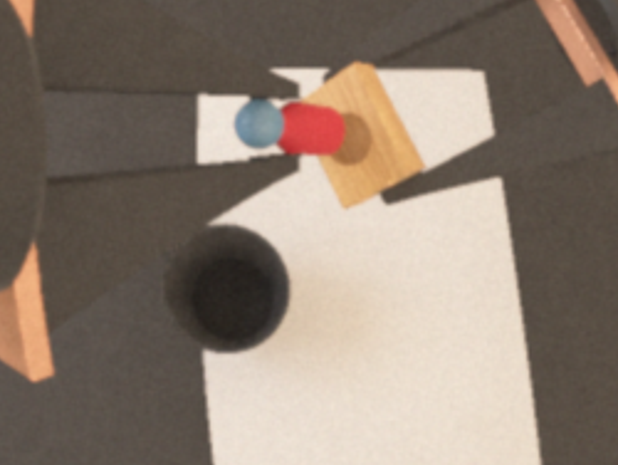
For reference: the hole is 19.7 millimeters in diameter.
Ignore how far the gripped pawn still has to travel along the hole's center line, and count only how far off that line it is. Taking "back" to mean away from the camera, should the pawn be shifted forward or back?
forward
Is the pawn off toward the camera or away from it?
away
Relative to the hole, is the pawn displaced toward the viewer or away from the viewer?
Away from the viewer
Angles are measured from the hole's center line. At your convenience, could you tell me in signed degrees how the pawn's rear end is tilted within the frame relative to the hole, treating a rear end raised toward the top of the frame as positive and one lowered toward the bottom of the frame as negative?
+6°
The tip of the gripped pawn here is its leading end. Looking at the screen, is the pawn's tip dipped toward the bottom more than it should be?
Yes
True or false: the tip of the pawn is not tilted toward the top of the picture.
True
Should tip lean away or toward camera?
away
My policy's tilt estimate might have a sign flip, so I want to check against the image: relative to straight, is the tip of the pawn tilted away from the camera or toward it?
The tip is tilted toward the camera.
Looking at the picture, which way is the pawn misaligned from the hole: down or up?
Up
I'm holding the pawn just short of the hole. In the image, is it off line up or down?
up
